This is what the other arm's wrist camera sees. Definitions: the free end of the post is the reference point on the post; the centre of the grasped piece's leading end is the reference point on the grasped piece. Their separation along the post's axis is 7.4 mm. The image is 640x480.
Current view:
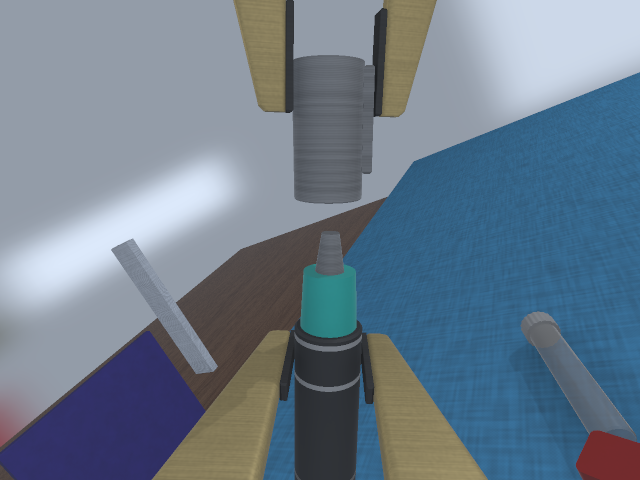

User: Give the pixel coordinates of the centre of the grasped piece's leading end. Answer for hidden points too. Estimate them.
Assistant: (327, 198)
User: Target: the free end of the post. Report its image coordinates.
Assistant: (330, 232)
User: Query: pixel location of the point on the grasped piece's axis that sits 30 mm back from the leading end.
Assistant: (328, 75)
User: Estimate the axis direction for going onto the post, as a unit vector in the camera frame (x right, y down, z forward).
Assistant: [-0.02, 0.97, 0.24]
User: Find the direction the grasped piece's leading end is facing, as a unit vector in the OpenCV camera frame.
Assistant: [0.00, 0.97, 0.25]
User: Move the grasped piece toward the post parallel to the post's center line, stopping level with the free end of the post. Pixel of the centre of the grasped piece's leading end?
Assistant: (327, 226)
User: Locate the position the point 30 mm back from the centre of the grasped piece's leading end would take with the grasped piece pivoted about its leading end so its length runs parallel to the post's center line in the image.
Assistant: (330, 75)
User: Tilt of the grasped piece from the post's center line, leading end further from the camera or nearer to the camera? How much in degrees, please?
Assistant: further, 1°
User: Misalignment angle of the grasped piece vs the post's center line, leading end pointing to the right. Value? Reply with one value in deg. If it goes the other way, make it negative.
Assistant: 1
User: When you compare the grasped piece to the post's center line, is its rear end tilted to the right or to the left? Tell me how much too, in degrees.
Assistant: left, 1°
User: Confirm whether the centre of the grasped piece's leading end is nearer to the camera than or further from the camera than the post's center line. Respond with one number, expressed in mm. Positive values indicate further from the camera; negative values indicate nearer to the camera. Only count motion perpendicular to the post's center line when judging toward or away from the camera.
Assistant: 7.8
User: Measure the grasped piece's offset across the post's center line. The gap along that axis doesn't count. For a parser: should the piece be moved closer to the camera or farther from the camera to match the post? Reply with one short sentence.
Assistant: It should be moved closer to the camera.
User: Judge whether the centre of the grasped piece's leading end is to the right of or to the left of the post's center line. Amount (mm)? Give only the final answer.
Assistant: left, 0.9 mm
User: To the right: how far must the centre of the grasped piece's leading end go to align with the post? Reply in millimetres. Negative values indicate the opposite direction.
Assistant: 0.9
